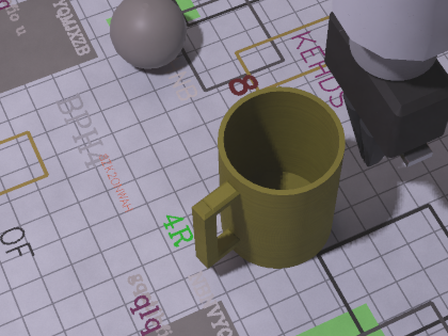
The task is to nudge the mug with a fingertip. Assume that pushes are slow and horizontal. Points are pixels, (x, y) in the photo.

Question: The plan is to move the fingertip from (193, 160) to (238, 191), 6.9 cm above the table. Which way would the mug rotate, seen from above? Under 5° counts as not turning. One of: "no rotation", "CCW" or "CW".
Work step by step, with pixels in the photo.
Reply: In the photo, it goes mostly right.
The center of mass is at (271, 191). Projected to the push's height, it's at (272, 173).
The push's line passes below the center of mass.
Pushing right, below the center of mass, turns it counterclockwise.
Answer: CCW
